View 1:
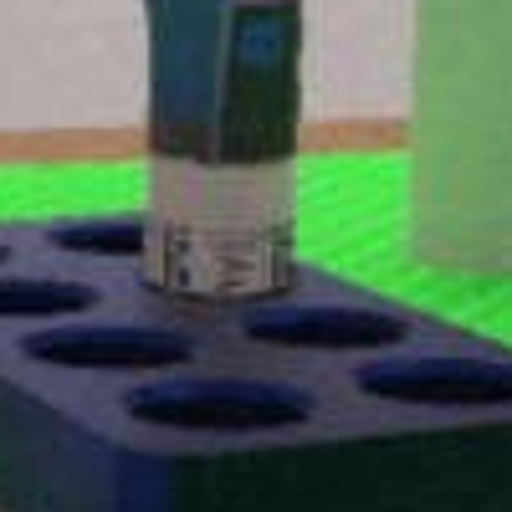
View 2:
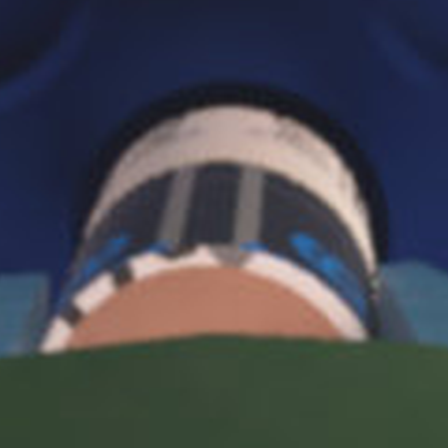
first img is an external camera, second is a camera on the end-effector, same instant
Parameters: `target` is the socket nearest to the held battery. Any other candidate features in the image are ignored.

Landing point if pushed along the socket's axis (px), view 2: [230, 240]
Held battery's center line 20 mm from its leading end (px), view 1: [222, 161]
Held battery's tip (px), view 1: [218, 276]
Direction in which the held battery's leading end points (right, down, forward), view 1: [-0.02, 0.93, 0.37]
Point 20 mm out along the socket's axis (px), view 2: [234, 294]
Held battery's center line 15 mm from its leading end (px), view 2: [225, 286]
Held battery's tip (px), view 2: [230, 242]
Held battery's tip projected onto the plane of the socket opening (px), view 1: [218, 280]
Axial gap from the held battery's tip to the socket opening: 0.8 mm
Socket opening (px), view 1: [217, 280]
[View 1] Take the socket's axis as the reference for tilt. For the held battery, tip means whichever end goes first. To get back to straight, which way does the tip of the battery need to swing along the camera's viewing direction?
Toward the camera
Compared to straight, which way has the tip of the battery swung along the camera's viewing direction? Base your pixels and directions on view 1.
Away from the camera
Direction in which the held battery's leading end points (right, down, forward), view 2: [0.03, -0.16, 0.99]
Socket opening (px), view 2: [230, 238]
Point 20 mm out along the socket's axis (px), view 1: [221, 164]
